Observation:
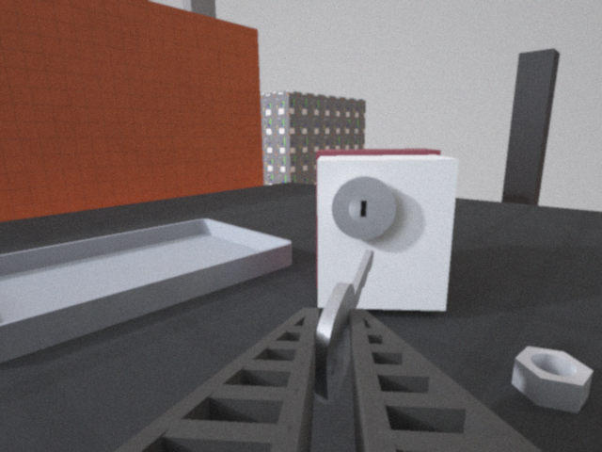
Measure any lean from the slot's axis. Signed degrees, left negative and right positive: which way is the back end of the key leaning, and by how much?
-16°
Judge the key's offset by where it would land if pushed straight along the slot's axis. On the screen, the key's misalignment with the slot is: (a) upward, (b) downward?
(b) downward
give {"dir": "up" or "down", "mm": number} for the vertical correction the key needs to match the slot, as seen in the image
{"dir": "up", "mm": 7.6}
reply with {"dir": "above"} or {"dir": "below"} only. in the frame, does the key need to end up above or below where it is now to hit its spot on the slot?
{"dir": "above"}
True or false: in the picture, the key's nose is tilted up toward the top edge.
True
